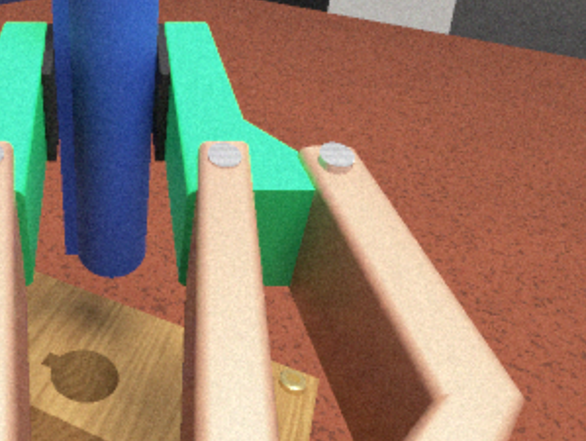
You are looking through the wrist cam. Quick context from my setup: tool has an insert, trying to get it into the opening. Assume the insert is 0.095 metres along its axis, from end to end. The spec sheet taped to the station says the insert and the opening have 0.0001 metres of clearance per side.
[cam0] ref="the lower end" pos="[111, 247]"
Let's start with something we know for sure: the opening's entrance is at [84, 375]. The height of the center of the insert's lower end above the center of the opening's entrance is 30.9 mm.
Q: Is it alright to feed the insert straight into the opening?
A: No. Tilt the insert's top 4° right and 21° away from the camera, pivoting on its lower end. Roll it 26° clockwise, as seen from its top. Move the insert 3 mm left and 4 mm toward the camera. Then guide it straight in.
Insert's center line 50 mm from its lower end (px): [112, 73]
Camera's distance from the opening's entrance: 16.8 cm
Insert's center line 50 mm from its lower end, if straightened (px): [133, 34]
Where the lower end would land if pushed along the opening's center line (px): [99, 363]
